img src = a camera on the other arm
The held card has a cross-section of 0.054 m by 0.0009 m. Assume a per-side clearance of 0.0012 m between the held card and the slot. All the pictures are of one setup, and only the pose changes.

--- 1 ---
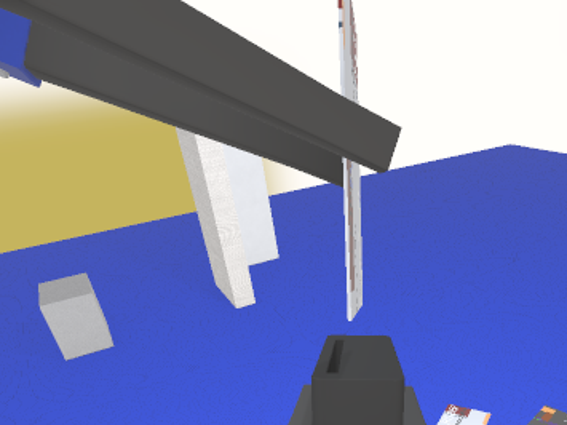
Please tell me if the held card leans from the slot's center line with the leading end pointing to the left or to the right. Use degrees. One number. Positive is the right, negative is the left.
2.2
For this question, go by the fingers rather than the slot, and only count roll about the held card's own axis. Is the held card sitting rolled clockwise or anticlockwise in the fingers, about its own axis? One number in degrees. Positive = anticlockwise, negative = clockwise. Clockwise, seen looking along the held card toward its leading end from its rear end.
-20.4
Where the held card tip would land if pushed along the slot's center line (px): (356,361)

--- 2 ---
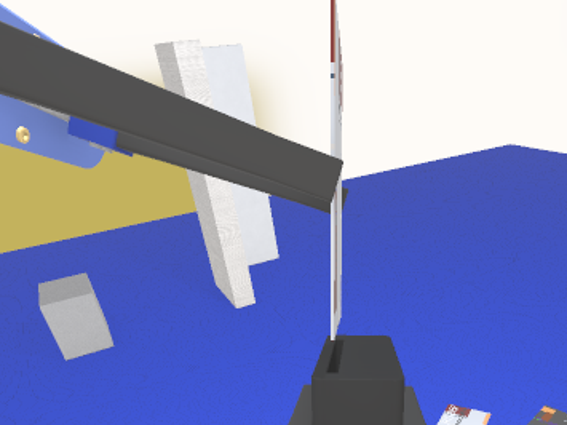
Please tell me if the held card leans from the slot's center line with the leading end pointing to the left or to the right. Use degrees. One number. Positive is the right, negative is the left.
0.0
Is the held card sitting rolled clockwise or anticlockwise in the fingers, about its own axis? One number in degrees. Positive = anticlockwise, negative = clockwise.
0.0
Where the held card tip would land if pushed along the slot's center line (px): (336,353)

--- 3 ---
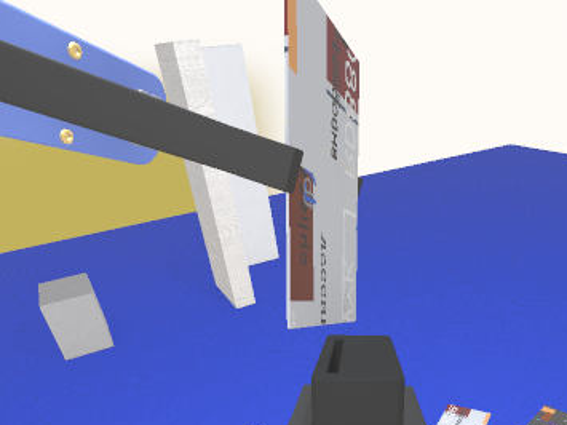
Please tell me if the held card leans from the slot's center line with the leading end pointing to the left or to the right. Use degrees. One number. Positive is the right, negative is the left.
-0.3
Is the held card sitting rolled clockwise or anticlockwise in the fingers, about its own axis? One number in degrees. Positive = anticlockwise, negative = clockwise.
-3.7
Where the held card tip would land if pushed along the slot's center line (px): (327,360)
